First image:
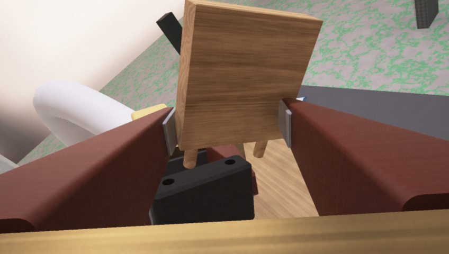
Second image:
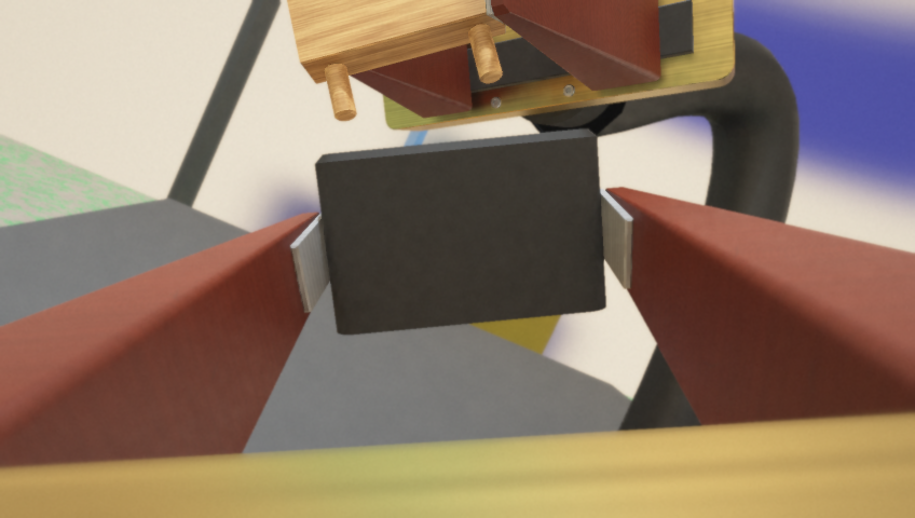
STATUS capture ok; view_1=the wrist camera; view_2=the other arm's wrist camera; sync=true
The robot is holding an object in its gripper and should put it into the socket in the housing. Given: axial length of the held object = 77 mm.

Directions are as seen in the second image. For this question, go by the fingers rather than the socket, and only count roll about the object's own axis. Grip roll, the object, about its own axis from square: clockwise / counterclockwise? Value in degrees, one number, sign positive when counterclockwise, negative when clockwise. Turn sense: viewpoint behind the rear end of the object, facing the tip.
24

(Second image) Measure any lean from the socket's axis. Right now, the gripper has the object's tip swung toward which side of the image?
Right

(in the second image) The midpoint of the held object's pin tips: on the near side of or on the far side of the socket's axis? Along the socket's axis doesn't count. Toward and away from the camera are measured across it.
Far side

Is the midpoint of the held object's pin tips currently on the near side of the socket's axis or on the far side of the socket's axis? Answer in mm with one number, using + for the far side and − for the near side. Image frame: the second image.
21.4

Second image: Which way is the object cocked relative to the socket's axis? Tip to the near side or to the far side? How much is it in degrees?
Near side, 17 deg

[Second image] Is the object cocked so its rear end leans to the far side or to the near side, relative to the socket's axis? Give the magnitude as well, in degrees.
Far side, 17 deg

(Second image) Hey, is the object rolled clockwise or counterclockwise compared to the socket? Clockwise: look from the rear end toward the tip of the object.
Clockwise
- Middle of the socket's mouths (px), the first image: x=200, y=171
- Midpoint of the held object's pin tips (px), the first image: x=225, y=160
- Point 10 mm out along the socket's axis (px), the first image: x=198, y=157
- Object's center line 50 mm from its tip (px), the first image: x=245, y=73
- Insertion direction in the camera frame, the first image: [0.09, 0.94, 0.34]
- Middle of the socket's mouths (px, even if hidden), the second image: x=452, y=143
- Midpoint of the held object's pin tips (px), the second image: x=418, y=98
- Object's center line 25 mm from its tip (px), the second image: x=398, y=16
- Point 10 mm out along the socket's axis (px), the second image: x=448, y=100
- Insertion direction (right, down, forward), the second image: [0.09, 0.98, 0.15]
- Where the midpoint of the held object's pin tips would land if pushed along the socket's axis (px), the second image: x=423, y=150
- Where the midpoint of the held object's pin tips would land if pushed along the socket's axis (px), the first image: x=227, y=182

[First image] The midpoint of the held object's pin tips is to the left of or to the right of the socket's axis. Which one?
Right

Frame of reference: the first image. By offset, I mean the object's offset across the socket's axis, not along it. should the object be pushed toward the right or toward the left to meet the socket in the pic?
toward the left

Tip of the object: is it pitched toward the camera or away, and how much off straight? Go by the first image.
Away, 13°

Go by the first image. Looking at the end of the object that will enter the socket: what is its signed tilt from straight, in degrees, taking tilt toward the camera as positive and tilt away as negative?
-13°
